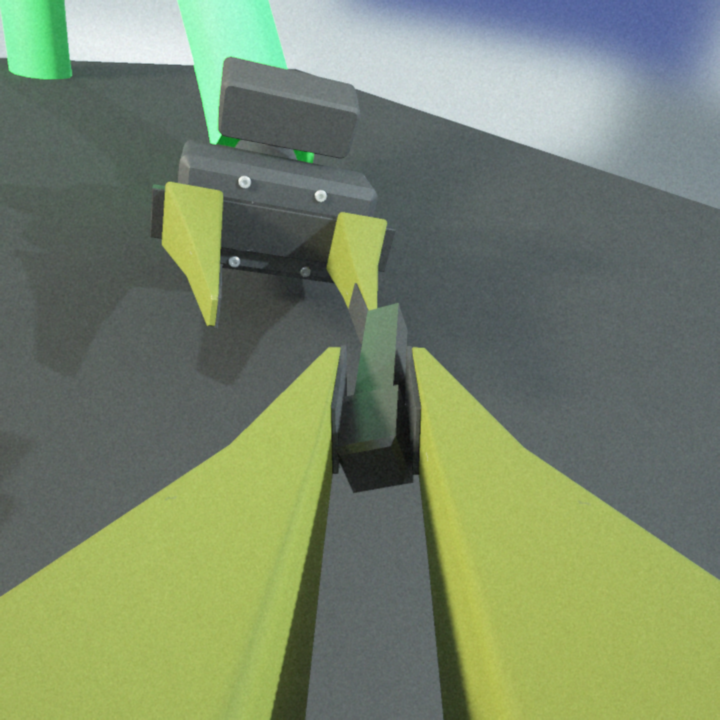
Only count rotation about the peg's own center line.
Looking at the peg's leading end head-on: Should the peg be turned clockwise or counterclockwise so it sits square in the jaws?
counterclockwise

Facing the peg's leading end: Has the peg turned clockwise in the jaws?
yes
